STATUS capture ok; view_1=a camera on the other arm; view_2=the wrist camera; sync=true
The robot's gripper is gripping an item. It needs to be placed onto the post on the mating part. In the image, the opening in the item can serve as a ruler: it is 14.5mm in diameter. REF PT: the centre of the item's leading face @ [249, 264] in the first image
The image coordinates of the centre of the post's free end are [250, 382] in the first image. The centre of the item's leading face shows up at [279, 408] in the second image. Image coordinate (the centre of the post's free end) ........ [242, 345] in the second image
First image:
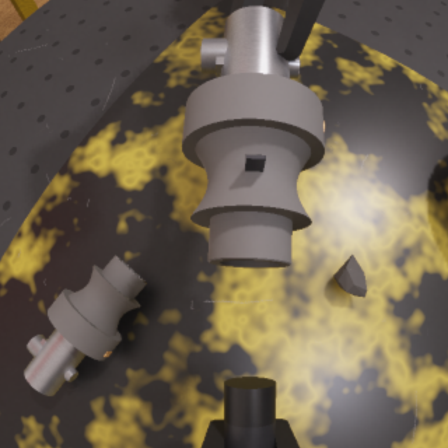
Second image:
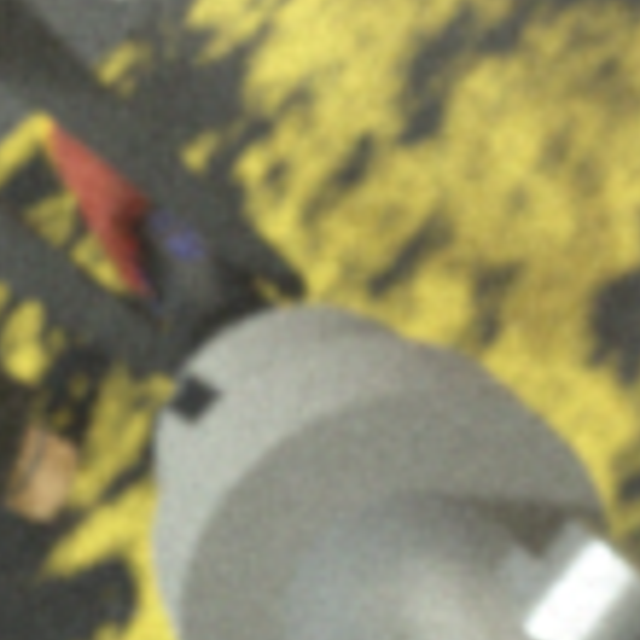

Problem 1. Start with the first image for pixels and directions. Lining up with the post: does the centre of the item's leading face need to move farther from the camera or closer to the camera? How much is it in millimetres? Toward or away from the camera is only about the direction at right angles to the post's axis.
Farther, 4.1 mm
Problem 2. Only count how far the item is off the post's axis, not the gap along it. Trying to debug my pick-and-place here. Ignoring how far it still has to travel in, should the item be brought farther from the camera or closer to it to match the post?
Farther
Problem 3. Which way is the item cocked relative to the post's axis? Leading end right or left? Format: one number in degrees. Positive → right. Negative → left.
-2
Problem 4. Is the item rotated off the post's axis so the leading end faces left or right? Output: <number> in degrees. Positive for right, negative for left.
-2
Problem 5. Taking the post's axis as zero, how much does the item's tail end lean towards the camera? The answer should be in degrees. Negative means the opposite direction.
-1
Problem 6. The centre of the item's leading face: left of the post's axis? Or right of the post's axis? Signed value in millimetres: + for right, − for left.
-0.2
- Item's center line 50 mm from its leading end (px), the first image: [254, 87]
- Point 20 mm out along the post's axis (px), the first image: [250, 304]
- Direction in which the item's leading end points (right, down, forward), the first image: [-0.04, 1.00, -0.07]
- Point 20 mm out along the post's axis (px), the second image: [283, 399]
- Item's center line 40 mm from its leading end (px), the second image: [399, 591]
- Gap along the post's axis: 29.9 mm
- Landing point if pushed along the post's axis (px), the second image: [218, 326]
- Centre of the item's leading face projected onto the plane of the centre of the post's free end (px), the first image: [249, 386]
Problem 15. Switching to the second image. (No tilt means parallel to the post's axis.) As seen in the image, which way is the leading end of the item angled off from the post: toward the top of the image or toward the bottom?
top
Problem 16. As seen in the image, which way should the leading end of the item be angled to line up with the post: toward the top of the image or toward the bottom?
bottom
